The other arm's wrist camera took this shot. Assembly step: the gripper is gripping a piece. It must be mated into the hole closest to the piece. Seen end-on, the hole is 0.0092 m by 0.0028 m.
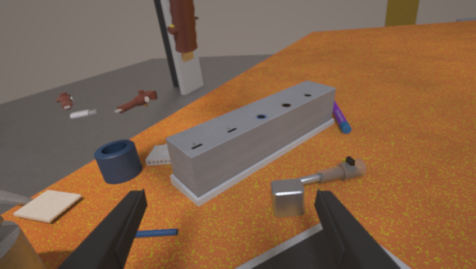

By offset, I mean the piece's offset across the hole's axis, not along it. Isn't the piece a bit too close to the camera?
No
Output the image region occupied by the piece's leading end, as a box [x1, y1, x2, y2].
[182, 57, 193, 62]
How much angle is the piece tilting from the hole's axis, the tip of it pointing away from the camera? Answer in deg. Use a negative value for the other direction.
16.6
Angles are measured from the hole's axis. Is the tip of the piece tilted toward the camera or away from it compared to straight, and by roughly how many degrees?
Away from the camera, 16.6°
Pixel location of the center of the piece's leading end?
(187, 59)
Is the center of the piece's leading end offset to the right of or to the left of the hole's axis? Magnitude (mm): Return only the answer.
right, 2.4 mm
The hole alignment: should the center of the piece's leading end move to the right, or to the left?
left
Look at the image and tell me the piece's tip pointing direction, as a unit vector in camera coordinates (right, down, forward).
[-0.05, 0.69, 0.73]
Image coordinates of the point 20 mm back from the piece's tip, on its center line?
(184, 27)
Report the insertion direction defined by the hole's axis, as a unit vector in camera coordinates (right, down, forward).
[0.04, 0.86, 0.51]
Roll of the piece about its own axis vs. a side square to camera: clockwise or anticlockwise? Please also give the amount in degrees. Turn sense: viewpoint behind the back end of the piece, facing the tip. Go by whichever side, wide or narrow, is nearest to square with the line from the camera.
Can't tell exactly from this view: probably between 17.0° anticlockwise and 51.0° anticlockwise. I'd look again from closer, or from another side.
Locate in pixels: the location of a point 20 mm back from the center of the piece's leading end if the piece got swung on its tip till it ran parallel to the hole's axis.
(182, 25)
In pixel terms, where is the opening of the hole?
(197, 146)
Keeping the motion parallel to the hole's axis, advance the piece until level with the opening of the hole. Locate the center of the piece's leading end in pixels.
(200, 144)
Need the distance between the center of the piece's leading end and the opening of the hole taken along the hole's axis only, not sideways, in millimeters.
61.8 mm
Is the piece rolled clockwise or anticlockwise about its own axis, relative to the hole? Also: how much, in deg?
Unclear from this view: probably between 9.0° clockwise and 25.0° anticlockwise. I'd look again from closer, or from another side.
